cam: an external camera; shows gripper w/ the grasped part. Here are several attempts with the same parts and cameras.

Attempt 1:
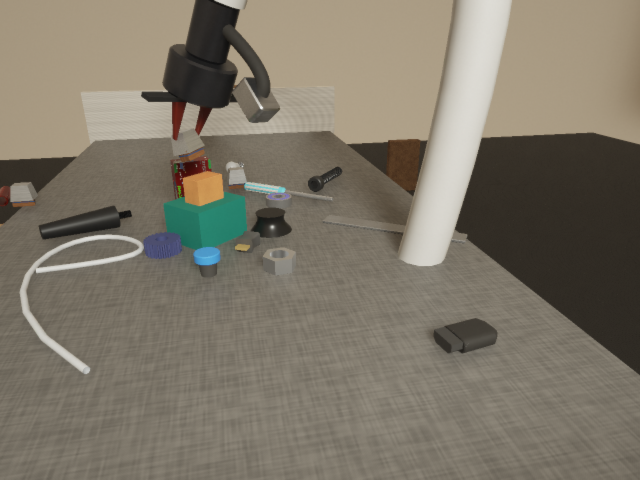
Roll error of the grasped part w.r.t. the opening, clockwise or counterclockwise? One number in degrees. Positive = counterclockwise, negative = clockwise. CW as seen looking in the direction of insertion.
13
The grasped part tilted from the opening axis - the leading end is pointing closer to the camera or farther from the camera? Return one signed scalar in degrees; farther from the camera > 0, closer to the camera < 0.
-5
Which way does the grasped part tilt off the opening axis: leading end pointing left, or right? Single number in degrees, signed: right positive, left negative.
14
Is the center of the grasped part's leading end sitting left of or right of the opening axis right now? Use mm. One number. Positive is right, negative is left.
-10

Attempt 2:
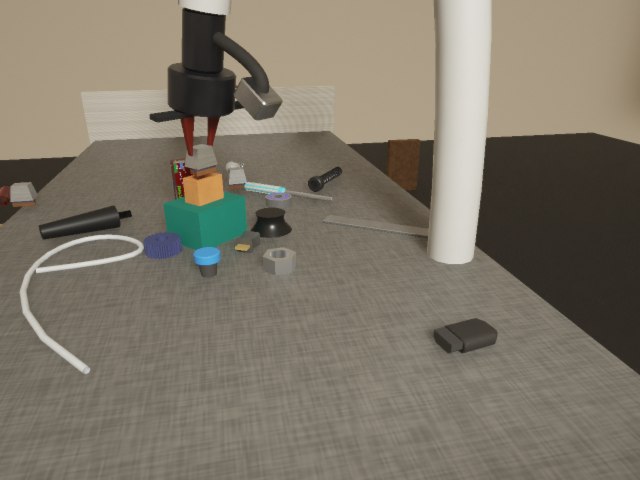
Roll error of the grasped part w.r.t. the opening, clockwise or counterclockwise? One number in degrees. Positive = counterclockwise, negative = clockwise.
0
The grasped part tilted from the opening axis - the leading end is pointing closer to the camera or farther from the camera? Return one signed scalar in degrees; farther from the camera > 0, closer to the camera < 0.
0
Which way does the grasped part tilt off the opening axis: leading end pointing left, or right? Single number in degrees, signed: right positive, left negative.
0
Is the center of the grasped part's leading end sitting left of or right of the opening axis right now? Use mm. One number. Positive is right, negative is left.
0

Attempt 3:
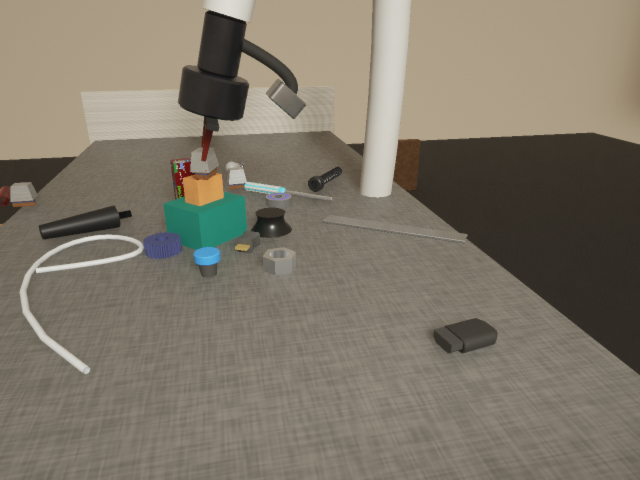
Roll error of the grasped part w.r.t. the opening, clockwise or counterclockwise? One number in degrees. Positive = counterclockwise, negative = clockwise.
24
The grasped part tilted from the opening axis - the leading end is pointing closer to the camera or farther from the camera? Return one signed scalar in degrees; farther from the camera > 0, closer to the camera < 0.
2
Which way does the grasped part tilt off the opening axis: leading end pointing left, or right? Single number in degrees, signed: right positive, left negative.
2
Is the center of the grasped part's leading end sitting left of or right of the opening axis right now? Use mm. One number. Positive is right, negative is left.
4

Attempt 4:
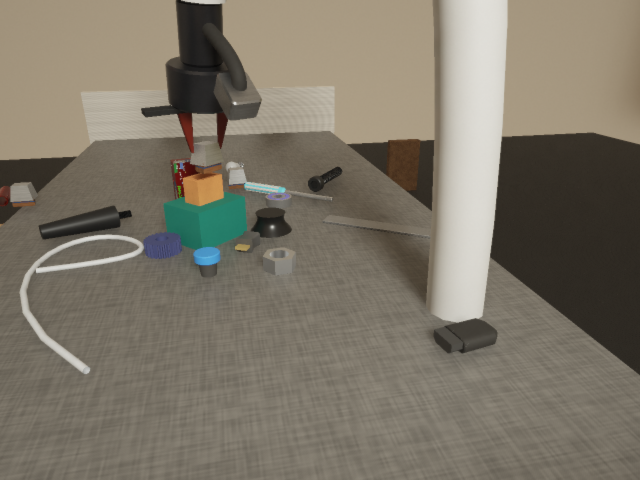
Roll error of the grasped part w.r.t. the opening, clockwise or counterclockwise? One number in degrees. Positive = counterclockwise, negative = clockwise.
6
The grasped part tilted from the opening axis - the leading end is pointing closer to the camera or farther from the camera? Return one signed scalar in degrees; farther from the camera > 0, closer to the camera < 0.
-1
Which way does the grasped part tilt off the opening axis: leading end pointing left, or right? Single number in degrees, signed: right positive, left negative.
-2
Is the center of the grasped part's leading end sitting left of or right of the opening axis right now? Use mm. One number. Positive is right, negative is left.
7

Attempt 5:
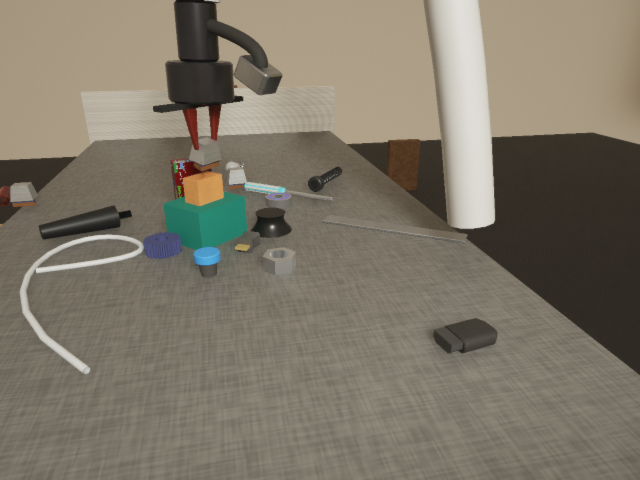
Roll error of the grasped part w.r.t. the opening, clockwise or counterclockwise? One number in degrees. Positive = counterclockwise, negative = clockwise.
4
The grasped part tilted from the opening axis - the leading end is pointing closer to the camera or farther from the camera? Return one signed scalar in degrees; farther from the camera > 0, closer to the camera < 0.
8
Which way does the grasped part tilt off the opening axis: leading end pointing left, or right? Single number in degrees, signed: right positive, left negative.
-7
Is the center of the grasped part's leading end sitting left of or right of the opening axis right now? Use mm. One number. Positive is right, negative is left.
4

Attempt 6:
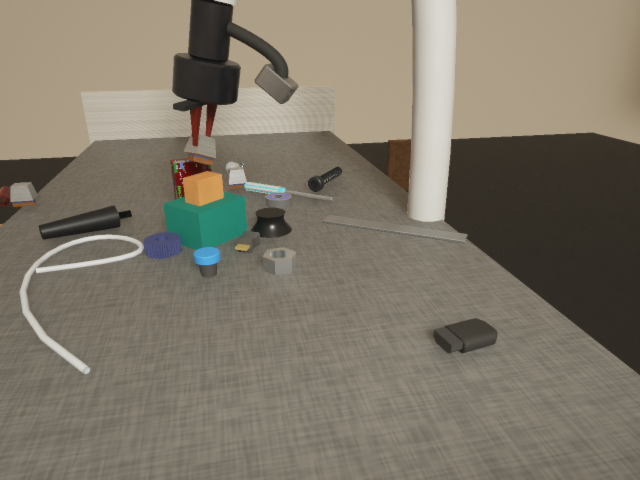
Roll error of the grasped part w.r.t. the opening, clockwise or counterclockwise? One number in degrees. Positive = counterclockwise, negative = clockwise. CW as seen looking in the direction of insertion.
-2
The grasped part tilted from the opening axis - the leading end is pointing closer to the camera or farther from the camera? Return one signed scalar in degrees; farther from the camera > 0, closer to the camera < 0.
-16
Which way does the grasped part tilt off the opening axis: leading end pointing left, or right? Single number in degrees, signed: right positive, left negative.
-15
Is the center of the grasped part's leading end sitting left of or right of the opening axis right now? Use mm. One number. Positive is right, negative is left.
-3

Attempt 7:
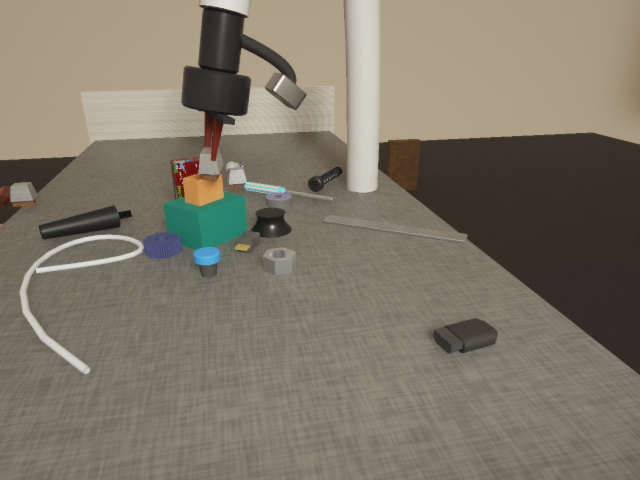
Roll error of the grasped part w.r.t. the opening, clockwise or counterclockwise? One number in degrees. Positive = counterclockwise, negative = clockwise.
35
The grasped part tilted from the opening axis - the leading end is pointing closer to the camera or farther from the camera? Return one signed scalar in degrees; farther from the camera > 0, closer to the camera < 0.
7
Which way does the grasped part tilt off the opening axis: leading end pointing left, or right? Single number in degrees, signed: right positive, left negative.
0
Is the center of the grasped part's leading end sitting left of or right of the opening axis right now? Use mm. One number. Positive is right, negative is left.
11
